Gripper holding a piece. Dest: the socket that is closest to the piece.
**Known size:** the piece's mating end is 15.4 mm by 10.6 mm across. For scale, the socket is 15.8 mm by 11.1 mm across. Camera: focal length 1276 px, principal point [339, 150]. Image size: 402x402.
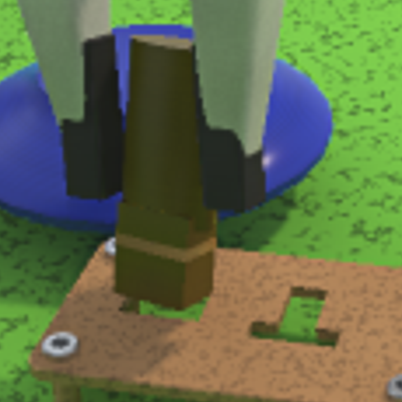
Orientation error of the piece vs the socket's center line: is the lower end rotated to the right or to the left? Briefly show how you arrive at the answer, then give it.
Lower end at [162, 295]
30 mm back along its center line: [172, 141]
If it were straight, that would be at [150, 157]
The difference has a component of 24.0 px to the right
At about 5.59 px/mm, that's 24.0 / 5.59 = 4.3 mm
Its rear end leans asin(4.3 / 30) = 8° that way, so its lower end points to the left
Answer: left

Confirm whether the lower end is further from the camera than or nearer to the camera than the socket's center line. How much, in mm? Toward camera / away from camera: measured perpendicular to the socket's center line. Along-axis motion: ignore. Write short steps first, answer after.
Lower end at [162, 295], socket at [166, 299]
Gap along the axis ≈ 2.3 mm
Pushed straight in, it lands at [163, 304]
Its miss has a component of 5.4 px nearer to the camera
Scale that way ≈ 3.09 px/mm
Offset = 5.4 / 3.09 = 1.7 mm
Answer: nearer, 1.7 mm

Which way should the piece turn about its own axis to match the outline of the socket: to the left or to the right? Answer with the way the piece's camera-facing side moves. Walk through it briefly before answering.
Across its lower end, its midline runs from [130, 286] to [195, 304]
Matched to the socket, that would run from [125, 289] to [199, 300]
So it's rolled about 15° to the left
Answer: right

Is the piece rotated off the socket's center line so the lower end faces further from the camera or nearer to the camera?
nearer

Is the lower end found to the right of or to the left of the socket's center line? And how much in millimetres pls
left, 0.7 mm

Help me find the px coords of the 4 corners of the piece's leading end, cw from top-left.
[114, 293], [144, 279], [209, 296], [181, 311]

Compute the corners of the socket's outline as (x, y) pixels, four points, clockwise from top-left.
[136, 278], [214, 286], [198, 320], [117, 311]

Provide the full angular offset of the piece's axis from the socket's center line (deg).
17 degrees
